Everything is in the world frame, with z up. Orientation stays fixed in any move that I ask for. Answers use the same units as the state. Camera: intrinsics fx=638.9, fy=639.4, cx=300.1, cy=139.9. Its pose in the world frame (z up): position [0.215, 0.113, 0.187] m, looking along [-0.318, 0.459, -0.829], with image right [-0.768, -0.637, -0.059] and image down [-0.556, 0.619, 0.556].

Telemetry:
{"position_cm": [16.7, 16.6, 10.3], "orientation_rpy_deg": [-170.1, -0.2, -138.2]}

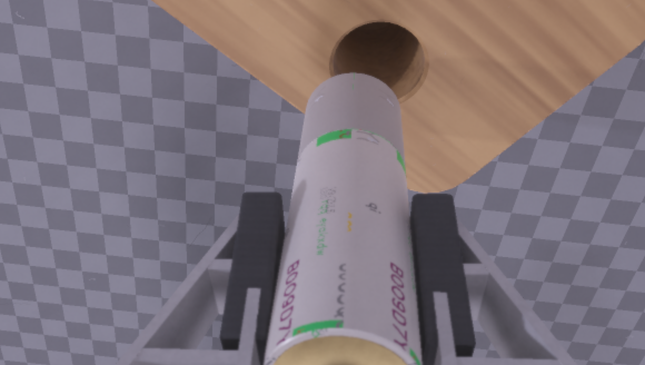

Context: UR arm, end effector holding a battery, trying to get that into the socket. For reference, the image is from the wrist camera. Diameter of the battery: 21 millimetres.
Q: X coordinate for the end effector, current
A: 16.7 cm
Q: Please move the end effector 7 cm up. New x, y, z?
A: [16.7, 16.6, 17.3]
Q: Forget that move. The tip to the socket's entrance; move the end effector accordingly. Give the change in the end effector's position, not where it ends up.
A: [-0.1, -0.8, -1.4]
